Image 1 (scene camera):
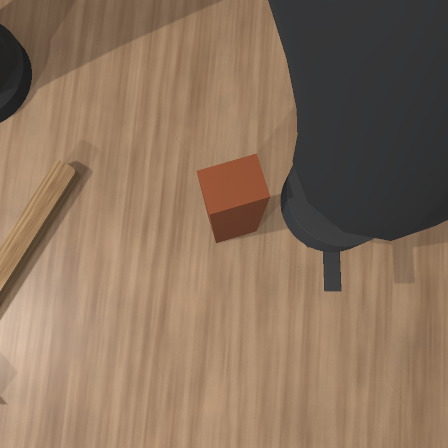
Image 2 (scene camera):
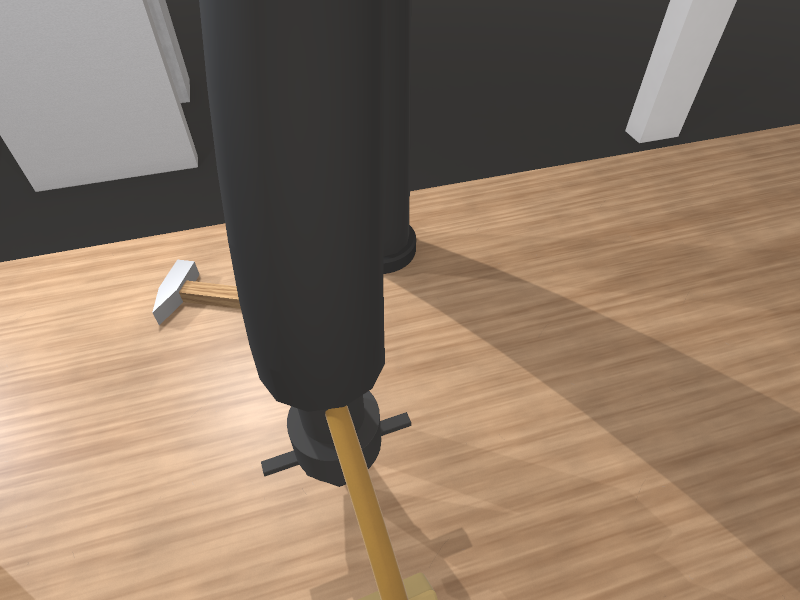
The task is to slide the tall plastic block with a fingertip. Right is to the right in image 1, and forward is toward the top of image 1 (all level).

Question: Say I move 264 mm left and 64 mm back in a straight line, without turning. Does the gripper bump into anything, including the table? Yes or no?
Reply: Yes
